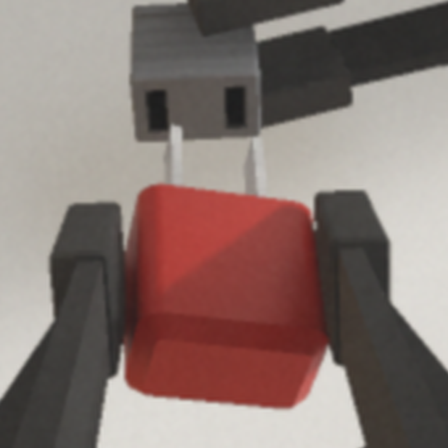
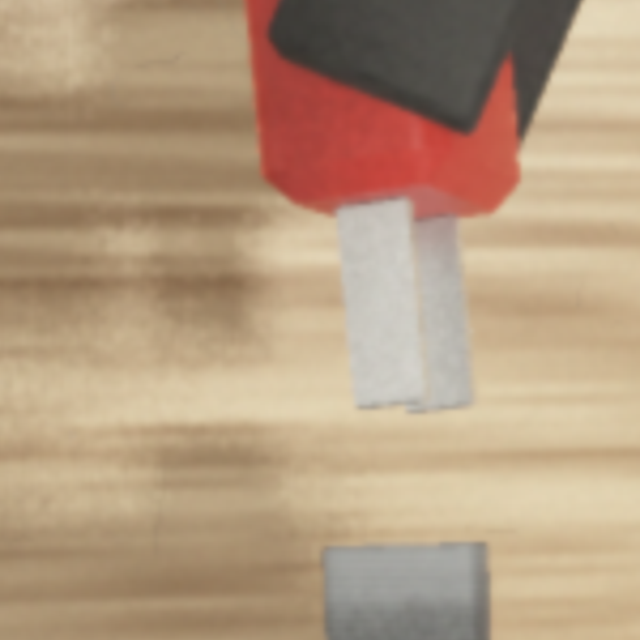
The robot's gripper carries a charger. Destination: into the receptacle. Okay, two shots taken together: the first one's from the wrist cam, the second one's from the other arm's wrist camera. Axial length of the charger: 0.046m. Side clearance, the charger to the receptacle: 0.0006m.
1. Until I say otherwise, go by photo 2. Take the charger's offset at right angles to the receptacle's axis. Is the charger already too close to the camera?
Yes
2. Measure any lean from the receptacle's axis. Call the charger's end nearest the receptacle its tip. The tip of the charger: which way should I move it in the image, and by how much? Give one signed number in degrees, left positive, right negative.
4°
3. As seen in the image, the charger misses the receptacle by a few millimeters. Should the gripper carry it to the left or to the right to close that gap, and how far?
To the left, 1.1 mm
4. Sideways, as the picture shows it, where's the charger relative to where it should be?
Too far right
